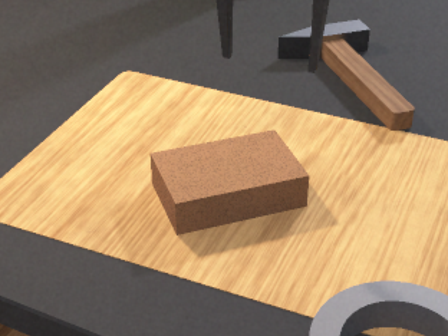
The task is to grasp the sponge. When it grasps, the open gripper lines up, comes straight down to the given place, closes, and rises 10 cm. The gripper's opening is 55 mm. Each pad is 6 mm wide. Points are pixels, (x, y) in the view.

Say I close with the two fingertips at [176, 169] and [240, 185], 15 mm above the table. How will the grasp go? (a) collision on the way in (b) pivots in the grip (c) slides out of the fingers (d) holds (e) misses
a
